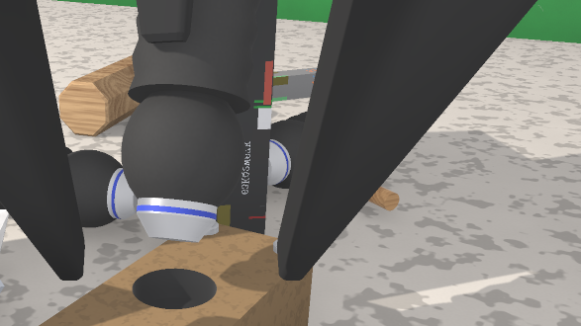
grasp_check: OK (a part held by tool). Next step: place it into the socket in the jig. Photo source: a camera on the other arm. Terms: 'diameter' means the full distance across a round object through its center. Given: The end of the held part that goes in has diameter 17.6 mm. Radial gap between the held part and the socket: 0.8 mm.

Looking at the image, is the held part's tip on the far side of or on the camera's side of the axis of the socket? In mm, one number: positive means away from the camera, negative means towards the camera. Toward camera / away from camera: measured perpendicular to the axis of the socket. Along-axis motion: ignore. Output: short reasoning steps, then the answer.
Lower end at (173, 239), socket at (174, 287)
Gap along the axis ≈ 12.0 mm
Pushed straight in, it lands at (173, 287)
Its miss has a component of 0.2 px away from the camera
Scale that way ≈ 2.12 px/mm
Offset = 0.2 / 2.12 = 0.1 mm
=> 0.1
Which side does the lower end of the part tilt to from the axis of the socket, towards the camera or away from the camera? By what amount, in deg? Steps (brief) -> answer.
If it were straight, the part would be seen about 65° from end-on
It's seen about 92° from end-on
Its tail end leans 92 - 65 = 27° away from the camera, so its lower end points towards the camera
=> 27° towards
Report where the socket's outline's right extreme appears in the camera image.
(216, 287)
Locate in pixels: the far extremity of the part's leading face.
(172, 240)
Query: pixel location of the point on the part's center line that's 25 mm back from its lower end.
(185, 127)
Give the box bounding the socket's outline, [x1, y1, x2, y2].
[132, 268, 216, 309]
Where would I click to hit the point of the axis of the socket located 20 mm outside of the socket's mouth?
(174, 206)
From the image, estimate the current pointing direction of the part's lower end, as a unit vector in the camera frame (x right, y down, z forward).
[-0.11, 0.99, -0.04]
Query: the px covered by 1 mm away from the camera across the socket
2.1
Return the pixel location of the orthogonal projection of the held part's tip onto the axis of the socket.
(174, 239)
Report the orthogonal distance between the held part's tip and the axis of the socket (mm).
0.2
